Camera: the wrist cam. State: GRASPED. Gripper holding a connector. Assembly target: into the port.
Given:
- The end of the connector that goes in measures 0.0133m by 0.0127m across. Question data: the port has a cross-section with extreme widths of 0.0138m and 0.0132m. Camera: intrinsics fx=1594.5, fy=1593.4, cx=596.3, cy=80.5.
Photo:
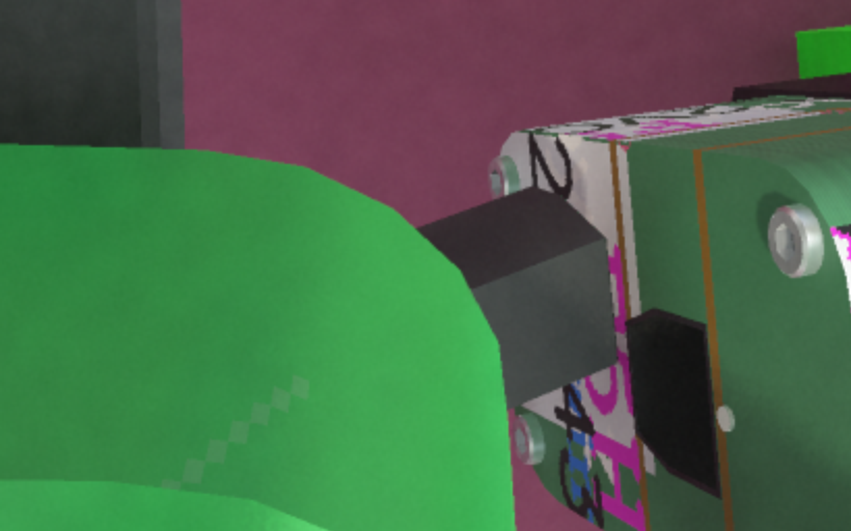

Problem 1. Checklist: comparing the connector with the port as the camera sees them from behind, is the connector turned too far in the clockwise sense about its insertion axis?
Yes
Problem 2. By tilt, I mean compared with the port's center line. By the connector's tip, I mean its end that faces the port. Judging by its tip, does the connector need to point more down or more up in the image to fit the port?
down
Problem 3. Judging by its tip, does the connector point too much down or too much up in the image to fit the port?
up
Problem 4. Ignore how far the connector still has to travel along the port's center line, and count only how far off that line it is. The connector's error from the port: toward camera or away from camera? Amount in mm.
Away from camera, 1.0 mm.
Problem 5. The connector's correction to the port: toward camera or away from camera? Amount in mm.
Toward camera, 1.0 mm.
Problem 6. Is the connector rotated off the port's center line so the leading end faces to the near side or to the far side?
near side
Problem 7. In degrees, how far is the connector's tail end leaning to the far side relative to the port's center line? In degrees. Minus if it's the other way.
3
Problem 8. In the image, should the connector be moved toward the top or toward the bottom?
Bottom
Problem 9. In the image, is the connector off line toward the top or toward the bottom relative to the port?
Toward the top
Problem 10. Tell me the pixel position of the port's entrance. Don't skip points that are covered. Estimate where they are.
(670, 393)
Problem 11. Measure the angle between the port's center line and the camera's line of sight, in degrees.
64
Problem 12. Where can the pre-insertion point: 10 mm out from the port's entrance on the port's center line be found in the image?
(563, 417)
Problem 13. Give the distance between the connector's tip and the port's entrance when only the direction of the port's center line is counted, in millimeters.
5.9
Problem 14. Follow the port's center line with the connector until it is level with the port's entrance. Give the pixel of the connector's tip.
(637, 252)
